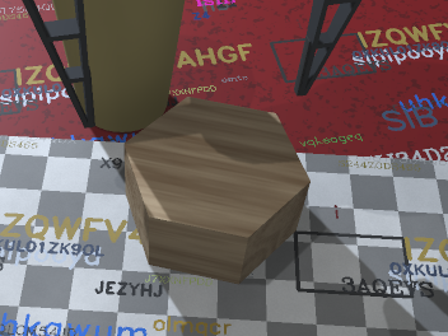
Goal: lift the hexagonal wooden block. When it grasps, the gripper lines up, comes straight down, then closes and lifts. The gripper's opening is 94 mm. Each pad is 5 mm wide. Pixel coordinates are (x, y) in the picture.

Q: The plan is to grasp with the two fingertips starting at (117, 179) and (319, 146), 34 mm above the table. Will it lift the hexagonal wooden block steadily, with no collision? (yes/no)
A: yes
